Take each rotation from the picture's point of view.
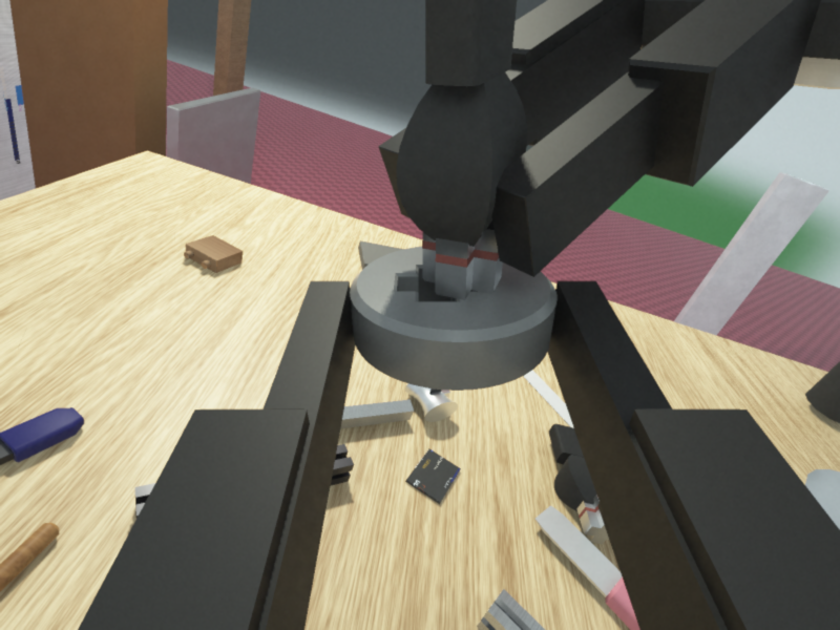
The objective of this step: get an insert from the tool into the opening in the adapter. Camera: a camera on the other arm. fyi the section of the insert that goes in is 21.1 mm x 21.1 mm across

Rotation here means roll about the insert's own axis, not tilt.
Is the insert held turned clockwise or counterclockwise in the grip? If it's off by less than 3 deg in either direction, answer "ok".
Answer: counterclockwise
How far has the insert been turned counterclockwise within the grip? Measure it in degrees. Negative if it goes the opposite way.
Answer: +27
